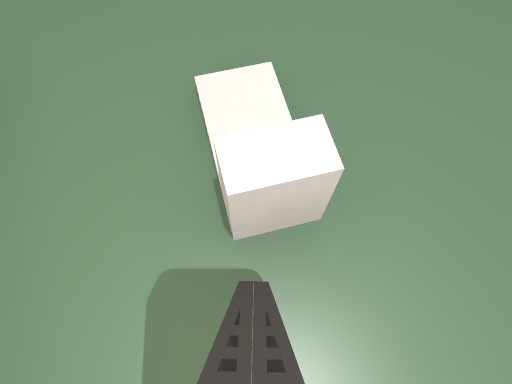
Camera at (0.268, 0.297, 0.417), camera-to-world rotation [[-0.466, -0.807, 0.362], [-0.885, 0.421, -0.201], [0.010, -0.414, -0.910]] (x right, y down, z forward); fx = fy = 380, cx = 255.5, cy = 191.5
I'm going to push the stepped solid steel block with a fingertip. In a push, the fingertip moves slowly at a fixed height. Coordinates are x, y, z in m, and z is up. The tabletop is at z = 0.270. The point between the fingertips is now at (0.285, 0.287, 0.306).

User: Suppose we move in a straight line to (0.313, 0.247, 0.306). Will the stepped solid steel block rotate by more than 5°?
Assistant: Yes.
